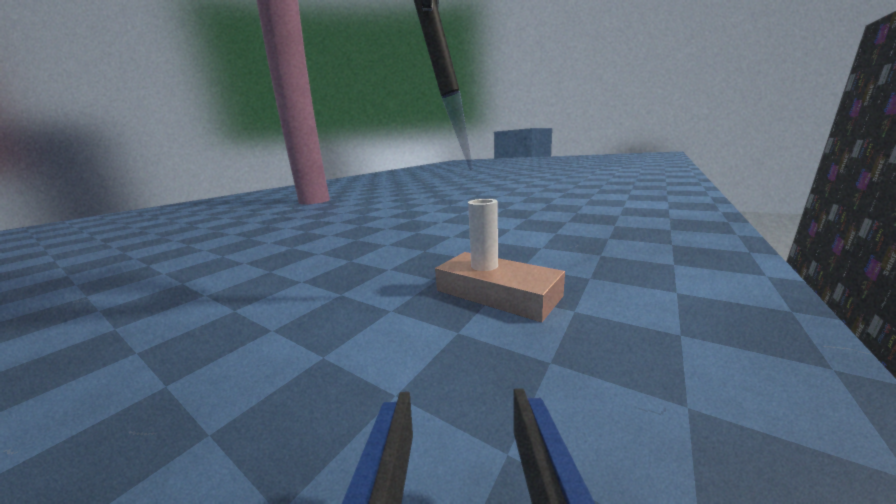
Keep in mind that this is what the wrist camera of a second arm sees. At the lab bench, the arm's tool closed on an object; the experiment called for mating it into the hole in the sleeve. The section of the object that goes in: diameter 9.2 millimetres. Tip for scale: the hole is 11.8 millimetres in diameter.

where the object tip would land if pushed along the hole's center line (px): (472, 205)
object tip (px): (471, 169)
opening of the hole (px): (482, 201)
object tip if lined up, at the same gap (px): (481, 166)
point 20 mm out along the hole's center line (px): (481, 164)

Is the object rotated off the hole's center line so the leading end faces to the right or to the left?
right
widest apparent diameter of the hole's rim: 21 px
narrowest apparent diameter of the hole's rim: 4 px
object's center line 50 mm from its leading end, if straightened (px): (466, 56)

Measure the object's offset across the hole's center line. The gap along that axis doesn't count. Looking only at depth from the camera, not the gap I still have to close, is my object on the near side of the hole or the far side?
It's on the near side.

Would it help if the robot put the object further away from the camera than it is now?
Yes

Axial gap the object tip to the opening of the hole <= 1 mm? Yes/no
no
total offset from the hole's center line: 10.8 mm
